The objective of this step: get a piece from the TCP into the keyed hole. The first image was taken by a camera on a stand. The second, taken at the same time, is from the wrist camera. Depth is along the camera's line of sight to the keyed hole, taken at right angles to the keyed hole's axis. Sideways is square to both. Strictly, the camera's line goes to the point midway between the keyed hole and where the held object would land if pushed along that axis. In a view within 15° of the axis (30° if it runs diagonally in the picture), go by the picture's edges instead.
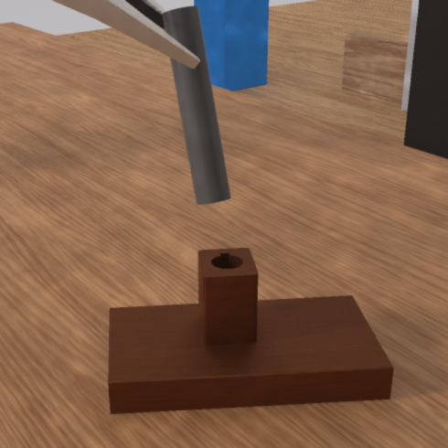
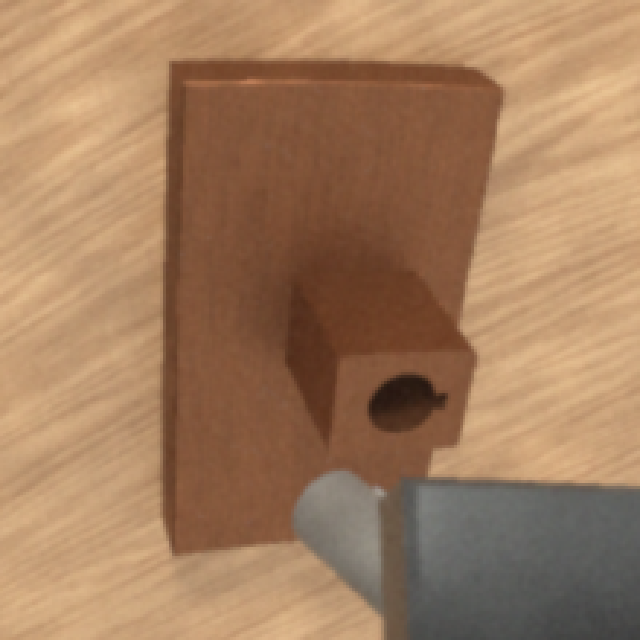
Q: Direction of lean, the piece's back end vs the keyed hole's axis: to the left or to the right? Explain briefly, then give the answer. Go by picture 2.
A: Leading end at [329, 510]
10 mm back along its center line: [362, 538]
If it were straight, that would be at [346, 548]
The difference has a component of 18.6 px to the right
At about 6.08 px/mm, that's 18.6 / 6.08 = 3.1 mm
Its back end leans asin(3.1 / 10) = 18° that way, so its leading end points to the left
=> right
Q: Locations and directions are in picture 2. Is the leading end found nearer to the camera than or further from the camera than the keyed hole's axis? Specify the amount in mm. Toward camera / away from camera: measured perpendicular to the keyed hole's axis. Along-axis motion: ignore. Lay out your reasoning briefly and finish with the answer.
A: Picture 2: leading end at [329, 510], keyed hole at [402, 403]
Picture 1: leading end at [213, 201], keyed hole at [227, 261]
Let g be the gap along the axis, d the offset away from picture 2's camera, and s the offset to the right in picture 2
s ≈ -21.6 mm
In picture 2 it looks 9.4 mm out along the axis: 0.65 g + 0.76 d + 0.06 s = 9.4
In picture 1 it looks 25.7 mm out along the axis: 0.9 g + 0.25 d + 0.35 s = 25.7
Solving: g = 43.3 mm, d = -23.0 mm
=> 23.0 mm nearer
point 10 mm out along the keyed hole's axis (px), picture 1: [227, 242]
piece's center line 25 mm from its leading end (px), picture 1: [203, 142]
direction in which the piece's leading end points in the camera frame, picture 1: [0.19, 0.97, 0.18]
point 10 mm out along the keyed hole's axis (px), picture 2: [418, 430]
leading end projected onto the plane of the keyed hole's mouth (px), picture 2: [268, 374]
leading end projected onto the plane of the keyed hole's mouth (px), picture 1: [214, 291]
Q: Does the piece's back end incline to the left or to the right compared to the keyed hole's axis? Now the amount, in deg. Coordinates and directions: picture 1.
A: 10° left
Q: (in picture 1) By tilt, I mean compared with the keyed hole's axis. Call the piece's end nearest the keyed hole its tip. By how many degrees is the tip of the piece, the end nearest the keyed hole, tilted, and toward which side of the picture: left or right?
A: 10° to the right
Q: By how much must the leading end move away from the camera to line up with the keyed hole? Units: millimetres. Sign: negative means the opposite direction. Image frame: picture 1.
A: 30.8
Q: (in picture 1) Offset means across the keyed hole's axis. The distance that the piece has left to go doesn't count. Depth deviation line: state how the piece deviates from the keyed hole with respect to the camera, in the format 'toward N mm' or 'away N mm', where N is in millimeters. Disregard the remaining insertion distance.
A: toward 30.8 mm
